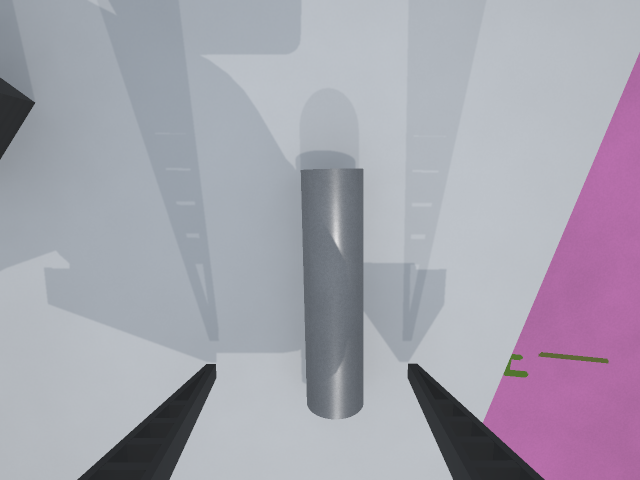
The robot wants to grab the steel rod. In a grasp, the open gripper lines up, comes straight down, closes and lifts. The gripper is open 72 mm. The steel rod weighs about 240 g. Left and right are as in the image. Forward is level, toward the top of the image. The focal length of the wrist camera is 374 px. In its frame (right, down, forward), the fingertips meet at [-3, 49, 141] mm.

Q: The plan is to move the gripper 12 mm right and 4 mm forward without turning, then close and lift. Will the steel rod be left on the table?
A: No

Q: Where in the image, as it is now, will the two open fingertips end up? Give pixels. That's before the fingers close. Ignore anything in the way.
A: [248, 360] and [439, 359]

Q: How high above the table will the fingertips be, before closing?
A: 8 mm

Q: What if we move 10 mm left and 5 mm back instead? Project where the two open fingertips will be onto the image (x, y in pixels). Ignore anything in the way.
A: [191, 383] and [381, 382]

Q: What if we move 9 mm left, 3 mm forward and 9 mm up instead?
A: [183, 376] and [388, 376]
